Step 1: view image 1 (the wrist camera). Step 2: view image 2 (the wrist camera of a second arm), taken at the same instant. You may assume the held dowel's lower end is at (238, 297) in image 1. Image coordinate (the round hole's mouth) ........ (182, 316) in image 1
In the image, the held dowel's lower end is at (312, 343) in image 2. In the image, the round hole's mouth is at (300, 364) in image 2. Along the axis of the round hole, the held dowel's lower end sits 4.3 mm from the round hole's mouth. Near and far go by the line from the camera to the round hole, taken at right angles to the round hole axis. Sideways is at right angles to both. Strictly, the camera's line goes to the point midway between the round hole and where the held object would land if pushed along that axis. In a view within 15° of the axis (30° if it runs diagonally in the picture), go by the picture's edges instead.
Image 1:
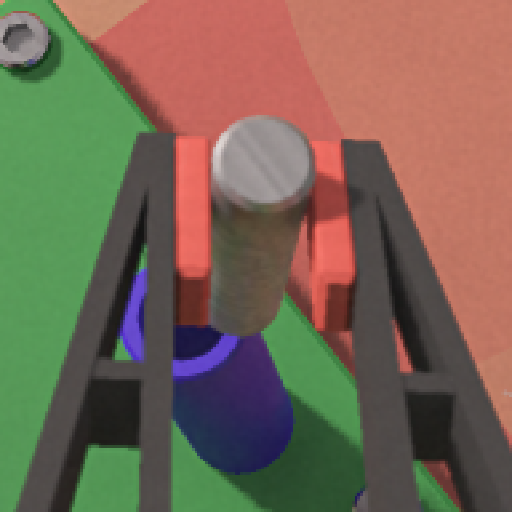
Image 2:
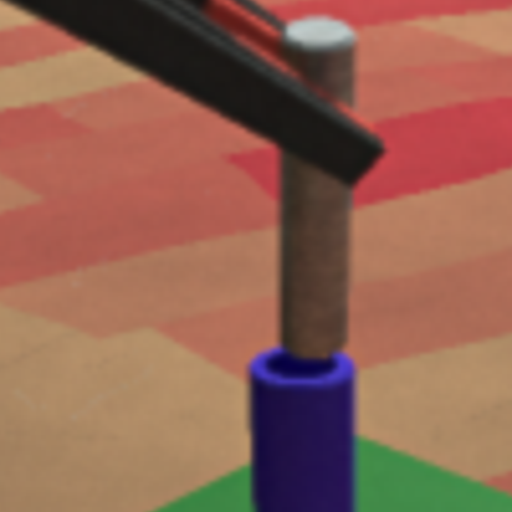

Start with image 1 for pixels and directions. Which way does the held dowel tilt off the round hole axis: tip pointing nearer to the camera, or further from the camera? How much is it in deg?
4.1° further

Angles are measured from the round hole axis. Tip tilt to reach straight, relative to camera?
4.1° toward the camera.

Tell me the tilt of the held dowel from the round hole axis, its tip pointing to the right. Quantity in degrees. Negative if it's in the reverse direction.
-8.7

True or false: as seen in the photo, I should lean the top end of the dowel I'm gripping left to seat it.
True

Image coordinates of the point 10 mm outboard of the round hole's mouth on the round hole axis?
(163, 281)

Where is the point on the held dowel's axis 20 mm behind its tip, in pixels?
(254, 217)

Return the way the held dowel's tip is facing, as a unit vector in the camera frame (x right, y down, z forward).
[0.05, 0.36, 0.93]

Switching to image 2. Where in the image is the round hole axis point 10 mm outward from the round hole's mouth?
(298, 267)

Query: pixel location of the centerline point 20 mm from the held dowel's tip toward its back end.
(316, 152)

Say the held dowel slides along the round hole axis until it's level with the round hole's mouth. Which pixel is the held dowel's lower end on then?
(313, 384)

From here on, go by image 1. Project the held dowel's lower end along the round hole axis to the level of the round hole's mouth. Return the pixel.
(245, 311)

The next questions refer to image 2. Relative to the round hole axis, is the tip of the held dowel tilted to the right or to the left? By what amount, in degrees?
1.9° left
